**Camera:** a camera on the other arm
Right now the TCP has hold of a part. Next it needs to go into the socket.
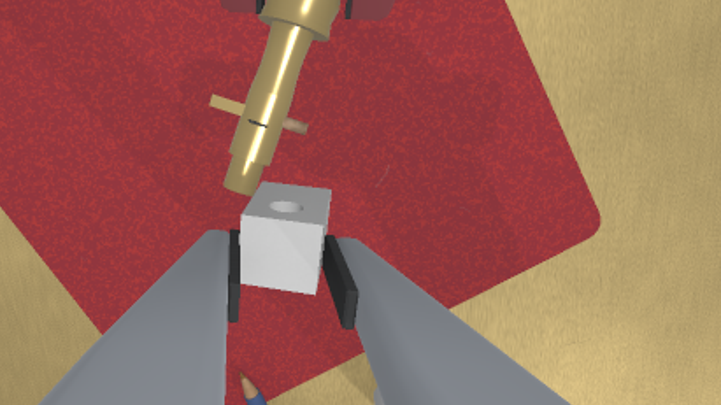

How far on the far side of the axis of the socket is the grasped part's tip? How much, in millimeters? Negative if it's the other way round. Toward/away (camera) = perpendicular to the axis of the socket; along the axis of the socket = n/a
+1.4

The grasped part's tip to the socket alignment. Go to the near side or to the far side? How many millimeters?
1.4 mm to the near side

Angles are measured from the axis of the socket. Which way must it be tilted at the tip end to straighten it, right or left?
right

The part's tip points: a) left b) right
a

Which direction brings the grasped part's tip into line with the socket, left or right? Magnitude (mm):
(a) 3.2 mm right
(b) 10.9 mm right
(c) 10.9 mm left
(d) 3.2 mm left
b

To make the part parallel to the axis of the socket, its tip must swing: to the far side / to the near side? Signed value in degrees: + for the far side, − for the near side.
+11

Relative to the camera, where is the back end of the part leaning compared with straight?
Away from the camera

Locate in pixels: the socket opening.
[286, 206]

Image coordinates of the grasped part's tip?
[238, 190]

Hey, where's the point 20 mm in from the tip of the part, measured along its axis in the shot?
[267, 105]

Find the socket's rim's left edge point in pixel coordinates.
[269, 205]

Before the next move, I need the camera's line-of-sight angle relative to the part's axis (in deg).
83

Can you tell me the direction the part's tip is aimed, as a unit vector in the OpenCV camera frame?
[-0.31, 0.94, 0.15]

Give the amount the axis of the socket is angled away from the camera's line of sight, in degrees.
71

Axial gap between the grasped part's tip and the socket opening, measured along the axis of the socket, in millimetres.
2.4 mm

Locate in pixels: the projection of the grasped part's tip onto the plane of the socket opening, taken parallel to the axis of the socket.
[237, 200]

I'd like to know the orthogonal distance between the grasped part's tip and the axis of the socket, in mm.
11.0
